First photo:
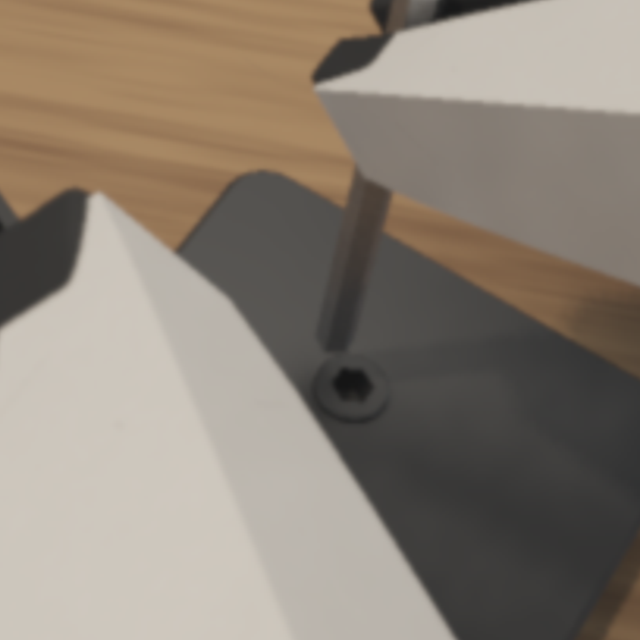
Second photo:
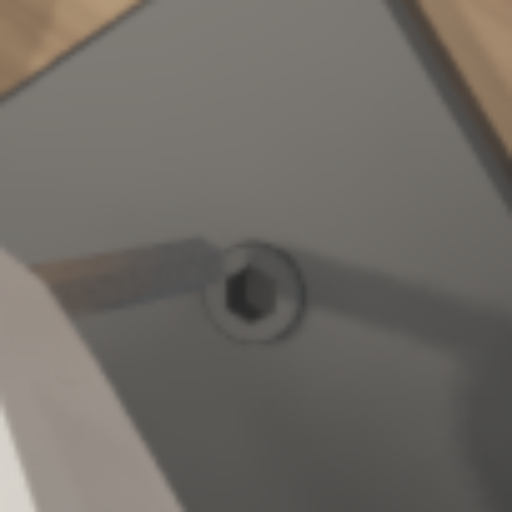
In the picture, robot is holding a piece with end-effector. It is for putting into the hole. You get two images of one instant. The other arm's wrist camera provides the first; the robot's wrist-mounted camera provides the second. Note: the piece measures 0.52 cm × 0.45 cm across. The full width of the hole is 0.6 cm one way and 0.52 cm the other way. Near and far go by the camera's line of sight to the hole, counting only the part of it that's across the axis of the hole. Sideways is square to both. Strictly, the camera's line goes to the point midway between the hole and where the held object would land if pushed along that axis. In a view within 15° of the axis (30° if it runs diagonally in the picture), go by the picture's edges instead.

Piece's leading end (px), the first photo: (334, 339)
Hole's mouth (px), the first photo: (352, 384)
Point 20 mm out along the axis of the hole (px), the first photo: (384, 308)
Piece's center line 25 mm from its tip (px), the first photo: (360, 235)
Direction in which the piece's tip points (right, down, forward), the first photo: [0.03, 0.53, 0.85]
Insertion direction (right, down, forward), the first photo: [-0.03, 0.52, 0.85]
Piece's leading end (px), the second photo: (201, 262)
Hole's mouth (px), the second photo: (250, 294)
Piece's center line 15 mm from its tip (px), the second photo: (135, 276)
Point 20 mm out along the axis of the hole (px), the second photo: (178, 323)
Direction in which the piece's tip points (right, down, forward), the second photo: [0.55, -0.07, 0.83]
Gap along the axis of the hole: 7.5 mm
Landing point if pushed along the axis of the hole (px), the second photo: (227, 254)
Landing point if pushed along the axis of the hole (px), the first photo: (323, 367)

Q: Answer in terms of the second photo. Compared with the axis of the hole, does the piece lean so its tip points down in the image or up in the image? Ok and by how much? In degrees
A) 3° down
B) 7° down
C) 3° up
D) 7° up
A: A

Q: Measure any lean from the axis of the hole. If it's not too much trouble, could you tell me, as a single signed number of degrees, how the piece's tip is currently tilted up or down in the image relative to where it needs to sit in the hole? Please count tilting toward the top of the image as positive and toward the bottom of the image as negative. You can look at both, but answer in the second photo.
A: -3°

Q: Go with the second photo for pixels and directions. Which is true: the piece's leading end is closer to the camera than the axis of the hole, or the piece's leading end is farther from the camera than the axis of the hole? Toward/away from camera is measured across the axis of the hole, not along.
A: Farther

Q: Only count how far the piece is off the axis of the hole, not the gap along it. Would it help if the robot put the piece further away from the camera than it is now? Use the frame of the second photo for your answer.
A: No

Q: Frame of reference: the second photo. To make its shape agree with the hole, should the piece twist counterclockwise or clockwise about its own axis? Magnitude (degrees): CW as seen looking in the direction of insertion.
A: 0°

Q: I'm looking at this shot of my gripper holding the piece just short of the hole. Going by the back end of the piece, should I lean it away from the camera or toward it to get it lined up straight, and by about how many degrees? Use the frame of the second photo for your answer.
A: Toward the camera, 2°
